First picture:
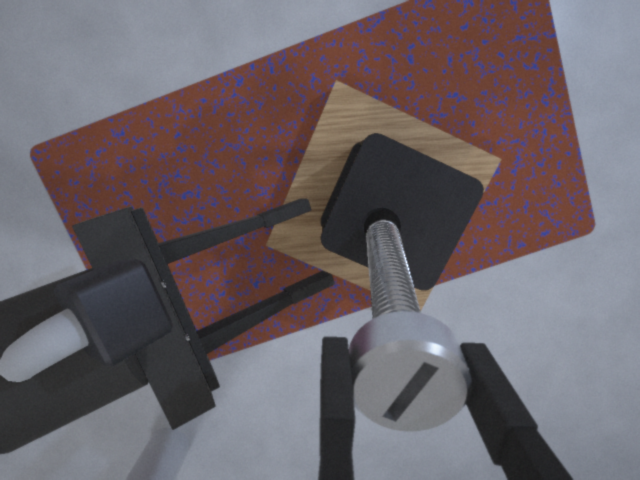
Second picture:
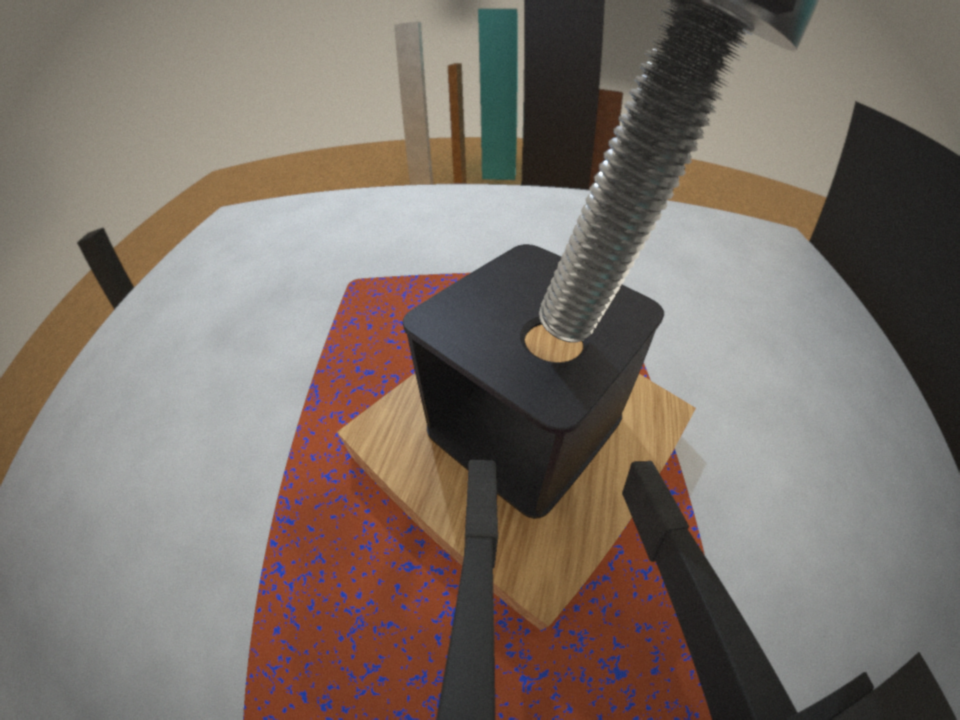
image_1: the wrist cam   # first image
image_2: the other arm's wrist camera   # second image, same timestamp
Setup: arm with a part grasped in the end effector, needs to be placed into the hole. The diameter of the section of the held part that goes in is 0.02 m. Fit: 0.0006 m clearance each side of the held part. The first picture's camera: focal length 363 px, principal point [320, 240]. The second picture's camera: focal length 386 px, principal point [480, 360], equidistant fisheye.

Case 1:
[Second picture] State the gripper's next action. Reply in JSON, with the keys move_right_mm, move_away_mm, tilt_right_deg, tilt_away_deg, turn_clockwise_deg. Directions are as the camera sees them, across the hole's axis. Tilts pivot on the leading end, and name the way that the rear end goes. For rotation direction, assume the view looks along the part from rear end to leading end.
{"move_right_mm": -2.7, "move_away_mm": 0.4, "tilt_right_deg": -13, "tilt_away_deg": 6, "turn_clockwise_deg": 0}
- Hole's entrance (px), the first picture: [380, 227]
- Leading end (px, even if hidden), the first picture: [382, 234]
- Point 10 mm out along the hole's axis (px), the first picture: [383, 230]
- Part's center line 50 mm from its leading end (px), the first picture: [389, 276]
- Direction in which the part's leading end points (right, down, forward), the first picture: [0.09, -0.42, 0.90]
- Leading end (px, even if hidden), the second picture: [565, 320]
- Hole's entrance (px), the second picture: [554, 337]
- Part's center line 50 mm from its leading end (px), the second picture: [626, 199]
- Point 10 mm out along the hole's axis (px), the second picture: [558, 316]
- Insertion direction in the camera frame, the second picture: [0.02, 0.69, 0.73]
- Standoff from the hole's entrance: 8.8 mm
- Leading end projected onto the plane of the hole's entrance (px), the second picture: [562, 339]
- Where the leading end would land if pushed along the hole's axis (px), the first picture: [380, 231]
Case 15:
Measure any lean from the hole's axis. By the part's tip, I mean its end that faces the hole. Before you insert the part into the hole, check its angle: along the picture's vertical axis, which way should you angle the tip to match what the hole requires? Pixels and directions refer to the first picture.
Down
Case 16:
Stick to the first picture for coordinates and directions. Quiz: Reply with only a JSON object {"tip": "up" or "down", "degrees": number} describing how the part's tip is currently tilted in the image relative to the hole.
{"tip": "up", "degrees": 13}
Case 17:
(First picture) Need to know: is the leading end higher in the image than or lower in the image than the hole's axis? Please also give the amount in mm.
Lower, 2.7 mm
